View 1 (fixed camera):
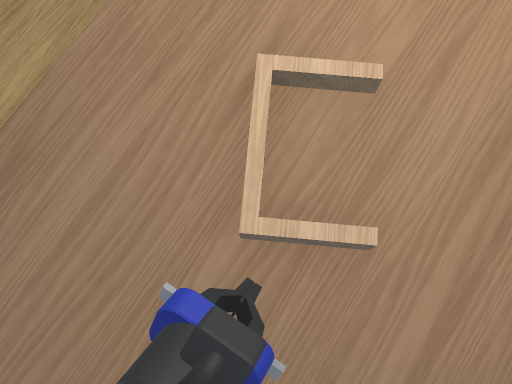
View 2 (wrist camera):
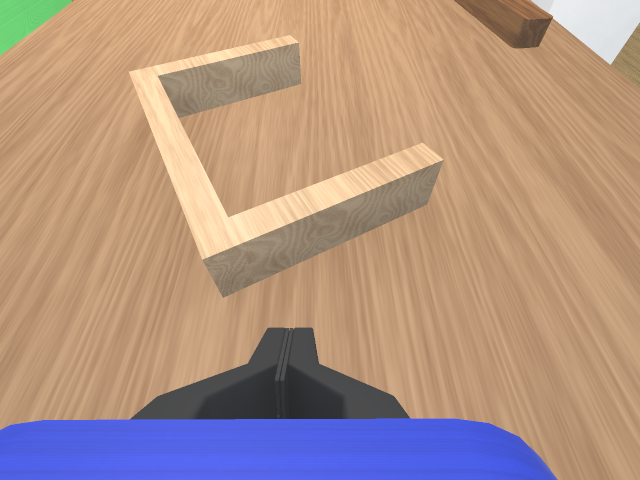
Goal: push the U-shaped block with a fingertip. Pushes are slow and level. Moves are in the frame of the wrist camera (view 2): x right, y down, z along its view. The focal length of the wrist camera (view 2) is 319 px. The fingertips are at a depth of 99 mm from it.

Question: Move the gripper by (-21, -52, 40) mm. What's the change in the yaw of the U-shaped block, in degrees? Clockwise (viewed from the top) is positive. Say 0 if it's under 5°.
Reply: 0
